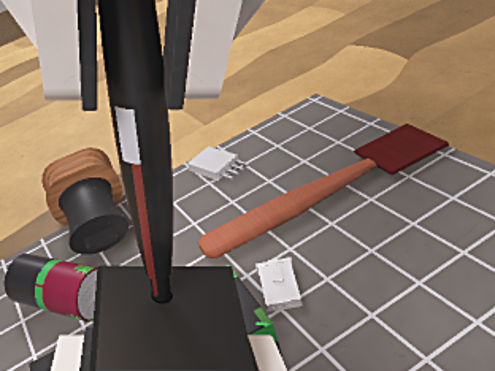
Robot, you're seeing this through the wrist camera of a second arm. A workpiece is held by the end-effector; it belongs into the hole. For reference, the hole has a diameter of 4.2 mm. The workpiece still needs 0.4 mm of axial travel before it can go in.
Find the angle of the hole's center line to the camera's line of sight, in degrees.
43.8
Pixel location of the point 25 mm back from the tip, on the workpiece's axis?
(149, 193)
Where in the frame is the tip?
(161, 294)
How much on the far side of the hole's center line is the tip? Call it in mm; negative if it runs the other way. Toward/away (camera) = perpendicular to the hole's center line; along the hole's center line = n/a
0.0
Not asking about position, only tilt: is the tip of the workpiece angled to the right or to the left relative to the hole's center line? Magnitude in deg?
6.9° right
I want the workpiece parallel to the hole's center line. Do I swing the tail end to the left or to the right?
right
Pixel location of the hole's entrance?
(162, 295)
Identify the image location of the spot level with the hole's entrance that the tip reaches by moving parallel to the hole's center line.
(161, 295)
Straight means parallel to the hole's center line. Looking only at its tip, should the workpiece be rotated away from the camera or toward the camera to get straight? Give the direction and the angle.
Toward the camera, 4.3°
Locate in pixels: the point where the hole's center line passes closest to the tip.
(162, 294)
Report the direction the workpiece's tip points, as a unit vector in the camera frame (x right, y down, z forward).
[0.09, 0.84, 0.54]
